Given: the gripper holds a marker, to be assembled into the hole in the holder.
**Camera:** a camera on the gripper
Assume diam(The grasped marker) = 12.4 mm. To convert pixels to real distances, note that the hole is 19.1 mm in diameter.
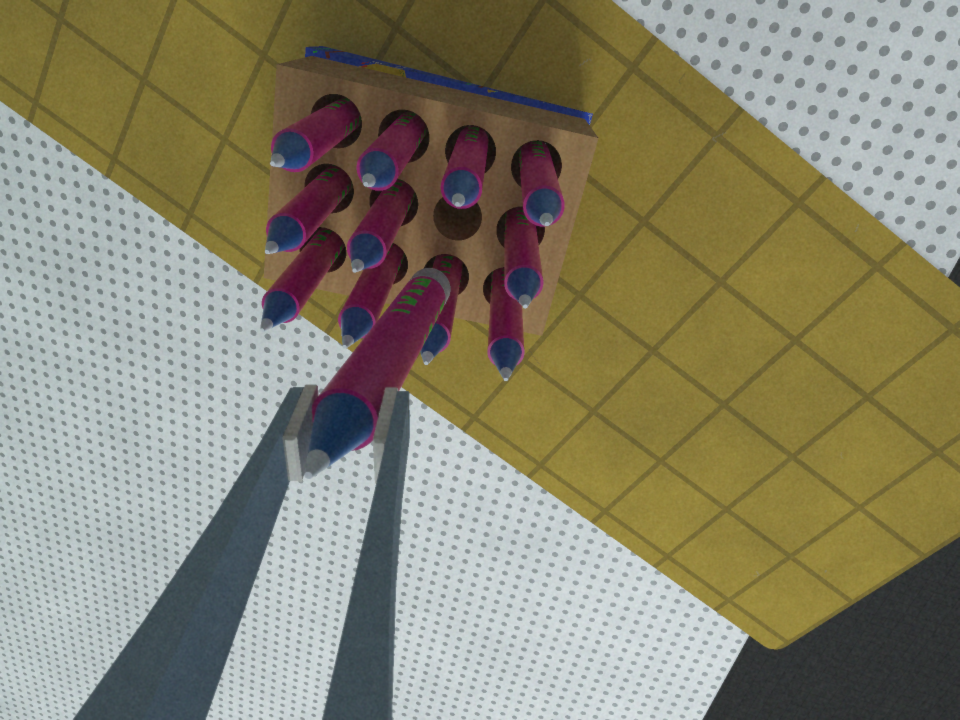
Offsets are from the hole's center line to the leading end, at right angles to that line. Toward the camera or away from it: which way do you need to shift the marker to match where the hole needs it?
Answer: Toward
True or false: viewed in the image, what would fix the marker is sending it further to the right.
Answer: True
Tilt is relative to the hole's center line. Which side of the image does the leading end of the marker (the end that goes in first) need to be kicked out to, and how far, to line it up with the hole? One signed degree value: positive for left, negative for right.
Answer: 5.4°
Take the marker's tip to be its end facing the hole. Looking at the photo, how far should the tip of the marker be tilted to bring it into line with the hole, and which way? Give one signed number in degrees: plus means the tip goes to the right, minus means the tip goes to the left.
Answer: -5.4°
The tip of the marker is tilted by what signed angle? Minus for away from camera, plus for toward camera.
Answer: -5.0°
